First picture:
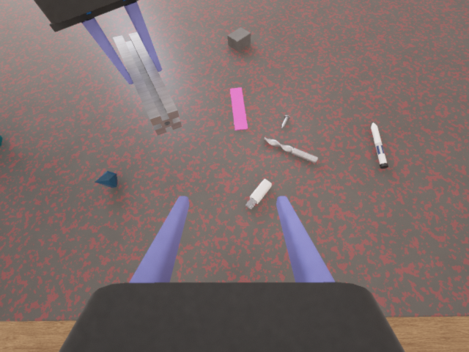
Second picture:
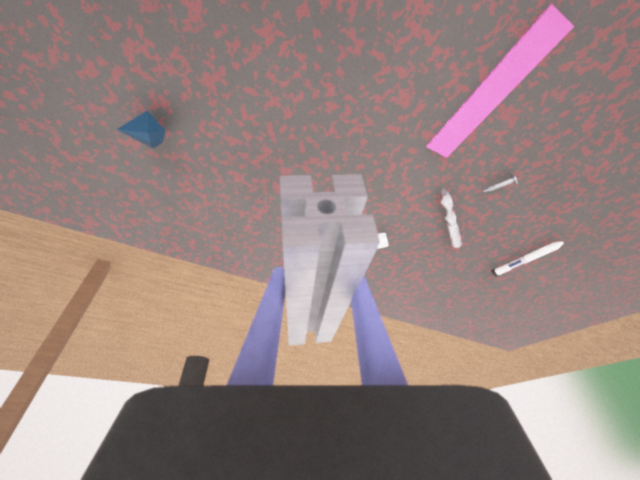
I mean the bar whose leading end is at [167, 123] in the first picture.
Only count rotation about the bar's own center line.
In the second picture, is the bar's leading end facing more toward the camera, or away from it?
Away
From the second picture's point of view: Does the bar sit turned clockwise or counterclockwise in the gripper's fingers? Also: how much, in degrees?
Counterclockwise, 6 degrees
